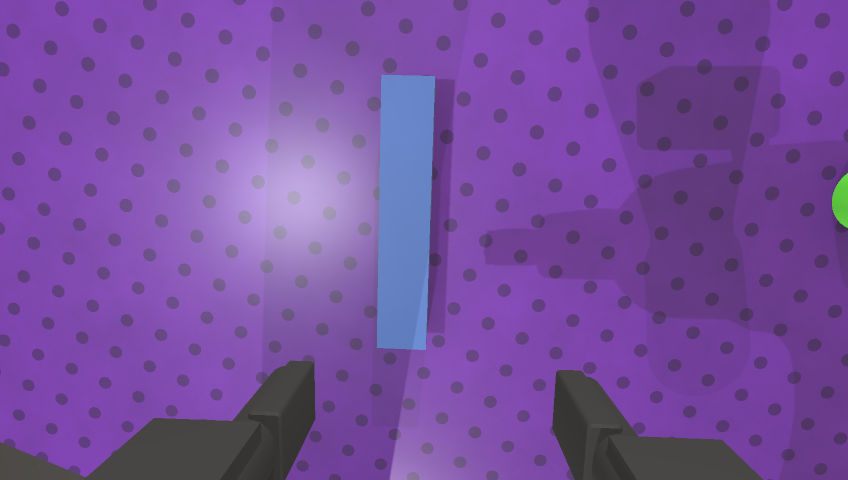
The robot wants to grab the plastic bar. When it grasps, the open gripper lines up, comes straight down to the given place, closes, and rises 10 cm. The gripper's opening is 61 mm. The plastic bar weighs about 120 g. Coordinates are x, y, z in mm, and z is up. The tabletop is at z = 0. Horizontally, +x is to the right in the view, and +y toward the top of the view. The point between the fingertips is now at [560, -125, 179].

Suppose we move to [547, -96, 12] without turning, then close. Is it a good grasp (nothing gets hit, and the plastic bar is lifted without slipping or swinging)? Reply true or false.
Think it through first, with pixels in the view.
Open fingertips: [365, 214] and [466, 216]
Their height above the table: 12 mm
Way in: clear.
The fingers overlap it by 18 mm from their tips.
Width at the pads: 29 mm
Once gripped, the pads press on it head-on.
Weight: about 120 g
Center of mass: [406, 215], 1 mm horizontally from the middle of where it's gripped
The pads can hold that.
Answer: true
